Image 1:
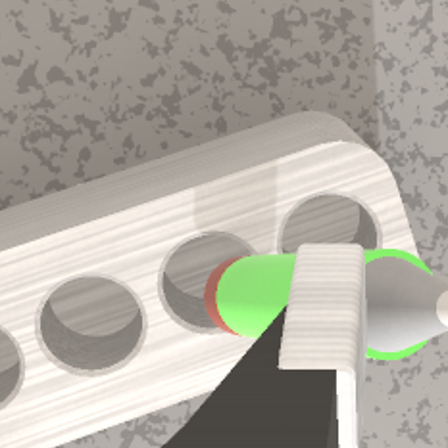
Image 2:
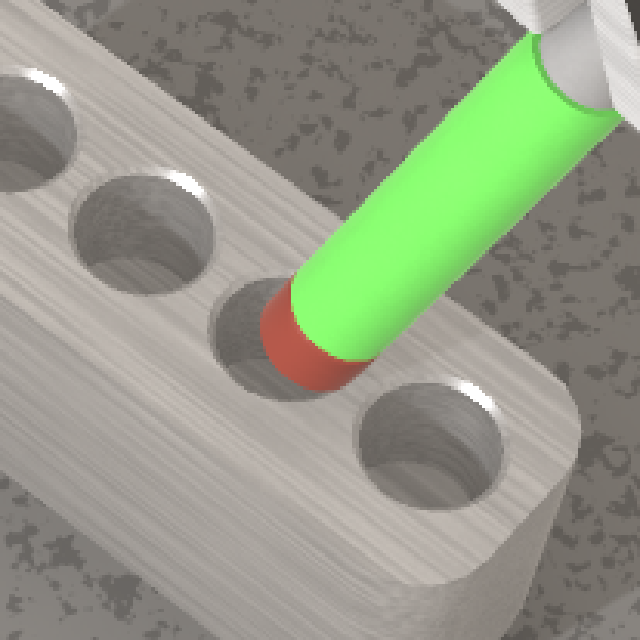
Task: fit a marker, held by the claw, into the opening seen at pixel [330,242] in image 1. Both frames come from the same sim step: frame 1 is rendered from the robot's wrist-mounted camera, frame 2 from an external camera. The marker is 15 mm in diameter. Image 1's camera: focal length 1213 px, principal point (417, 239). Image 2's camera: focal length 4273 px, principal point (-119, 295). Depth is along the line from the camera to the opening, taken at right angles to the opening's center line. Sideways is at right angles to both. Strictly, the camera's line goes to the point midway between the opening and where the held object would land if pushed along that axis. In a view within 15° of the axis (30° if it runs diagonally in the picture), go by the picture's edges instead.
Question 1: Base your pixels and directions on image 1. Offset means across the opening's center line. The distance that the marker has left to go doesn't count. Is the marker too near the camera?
No

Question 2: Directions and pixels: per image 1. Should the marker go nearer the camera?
Yes

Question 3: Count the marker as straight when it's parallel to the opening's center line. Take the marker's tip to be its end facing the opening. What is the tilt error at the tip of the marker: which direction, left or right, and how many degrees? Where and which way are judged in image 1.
Left, 16°

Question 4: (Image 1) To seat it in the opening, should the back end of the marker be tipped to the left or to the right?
left

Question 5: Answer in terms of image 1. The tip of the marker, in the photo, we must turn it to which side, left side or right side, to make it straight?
right

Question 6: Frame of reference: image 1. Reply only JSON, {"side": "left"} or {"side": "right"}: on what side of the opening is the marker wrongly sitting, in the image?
{"side": "left"}

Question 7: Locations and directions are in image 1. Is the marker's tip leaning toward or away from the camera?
It's leaning away from the camera.

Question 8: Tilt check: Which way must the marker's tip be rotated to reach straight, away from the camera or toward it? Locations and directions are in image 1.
The tip must be rotated 10° toward the camera.
